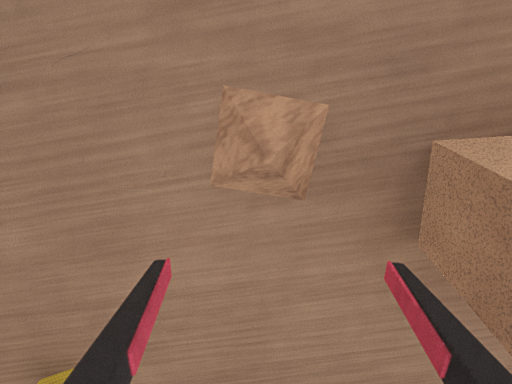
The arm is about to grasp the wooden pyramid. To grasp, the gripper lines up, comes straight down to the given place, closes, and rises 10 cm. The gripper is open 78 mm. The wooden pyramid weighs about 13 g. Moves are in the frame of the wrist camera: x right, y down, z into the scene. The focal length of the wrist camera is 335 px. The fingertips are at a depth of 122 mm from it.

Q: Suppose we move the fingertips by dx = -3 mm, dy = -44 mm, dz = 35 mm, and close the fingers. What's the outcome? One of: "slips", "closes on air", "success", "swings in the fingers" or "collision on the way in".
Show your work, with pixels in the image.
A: Open fingertips: (182, 154) and (349, 157)
Their height above the table: 16 mm
Way in: clear.
The fingers overlap it by 6 mm from their tips.
They meet a corner or a slope.
That's too steep for friction to hold.
Answer: slips
